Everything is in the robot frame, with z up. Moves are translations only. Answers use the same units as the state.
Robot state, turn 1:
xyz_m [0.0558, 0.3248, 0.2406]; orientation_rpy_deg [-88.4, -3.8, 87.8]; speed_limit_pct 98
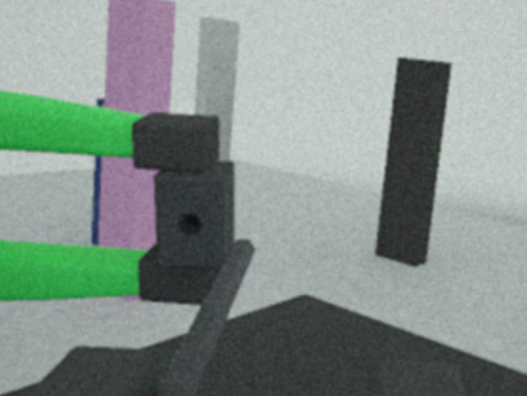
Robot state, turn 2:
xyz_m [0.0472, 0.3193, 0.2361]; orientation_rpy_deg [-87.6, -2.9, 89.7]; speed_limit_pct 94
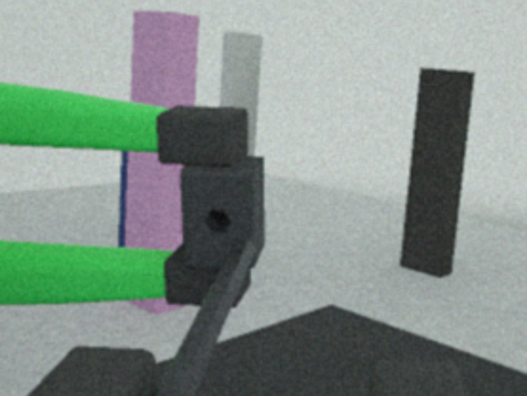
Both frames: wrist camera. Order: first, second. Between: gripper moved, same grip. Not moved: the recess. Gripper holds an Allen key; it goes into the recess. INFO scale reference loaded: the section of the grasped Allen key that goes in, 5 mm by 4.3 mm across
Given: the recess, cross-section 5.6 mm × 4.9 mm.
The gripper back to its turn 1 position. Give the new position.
[0.0558, 0.3248, 0.2406]
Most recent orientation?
[-87.6, -2.9, 89.7]
